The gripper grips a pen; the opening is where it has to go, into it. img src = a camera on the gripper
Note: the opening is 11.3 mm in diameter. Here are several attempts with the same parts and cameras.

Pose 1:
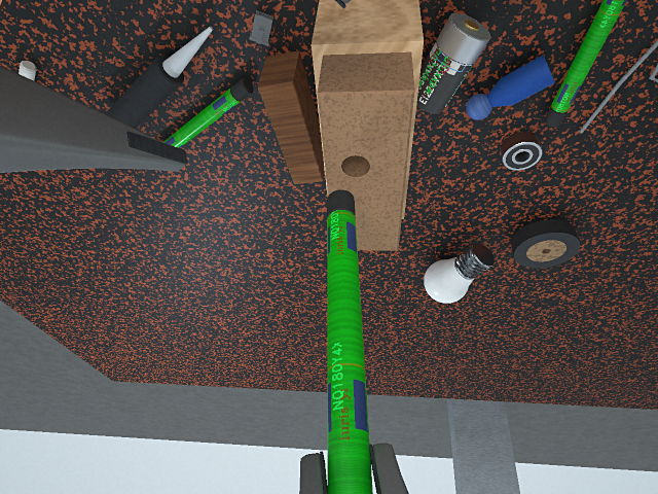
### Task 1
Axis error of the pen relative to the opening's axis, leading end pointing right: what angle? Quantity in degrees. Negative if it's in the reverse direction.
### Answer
-4
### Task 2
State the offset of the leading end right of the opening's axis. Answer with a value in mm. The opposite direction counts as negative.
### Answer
-5.2
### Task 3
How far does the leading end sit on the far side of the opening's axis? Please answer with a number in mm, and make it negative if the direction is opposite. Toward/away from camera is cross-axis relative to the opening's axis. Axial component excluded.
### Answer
8.1
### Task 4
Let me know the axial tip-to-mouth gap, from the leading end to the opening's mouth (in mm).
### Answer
10.0 mm

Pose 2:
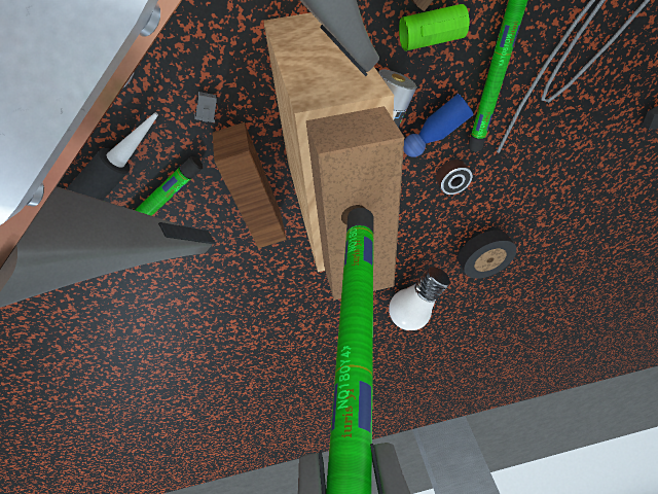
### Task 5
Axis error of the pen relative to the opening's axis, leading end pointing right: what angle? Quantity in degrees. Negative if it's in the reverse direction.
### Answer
15
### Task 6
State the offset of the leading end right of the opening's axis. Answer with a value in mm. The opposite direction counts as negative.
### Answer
2.2
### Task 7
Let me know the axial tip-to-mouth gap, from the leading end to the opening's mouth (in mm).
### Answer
1.9 mm
